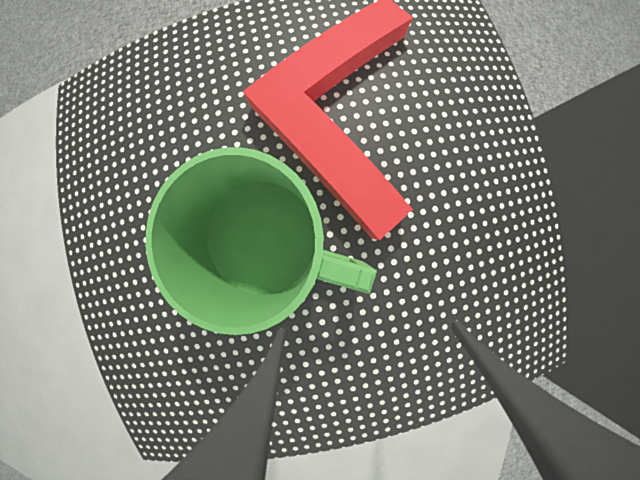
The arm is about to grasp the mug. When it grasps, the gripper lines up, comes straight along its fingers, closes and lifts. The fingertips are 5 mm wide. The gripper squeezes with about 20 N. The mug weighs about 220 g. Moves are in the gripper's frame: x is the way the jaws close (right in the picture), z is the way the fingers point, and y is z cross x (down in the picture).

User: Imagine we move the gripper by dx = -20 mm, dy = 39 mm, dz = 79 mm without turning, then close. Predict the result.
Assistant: The fingers miss it, and close on air.

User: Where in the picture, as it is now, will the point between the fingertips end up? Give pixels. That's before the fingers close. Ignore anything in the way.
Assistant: (317, 314)

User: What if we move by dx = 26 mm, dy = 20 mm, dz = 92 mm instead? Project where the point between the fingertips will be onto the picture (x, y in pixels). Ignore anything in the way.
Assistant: (386, 278)

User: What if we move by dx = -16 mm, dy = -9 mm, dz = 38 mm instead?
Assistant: (326, 269)

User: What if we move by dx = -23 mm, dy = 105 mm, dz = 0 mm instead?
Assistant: (315, 476)

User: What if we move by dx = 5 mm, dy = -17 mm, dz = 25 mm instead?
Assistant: (377, 262)

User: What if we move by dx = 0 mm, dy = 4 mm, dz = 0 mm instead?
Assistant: (371, 340)

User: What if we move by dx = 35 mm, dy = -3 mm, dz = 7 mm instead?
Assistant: (454, 310)

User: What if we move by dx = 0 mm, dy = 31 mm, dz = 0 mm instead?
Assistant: (366, 390)

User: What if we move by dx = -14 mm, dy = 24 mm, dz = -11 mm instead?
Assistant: (335, 400)
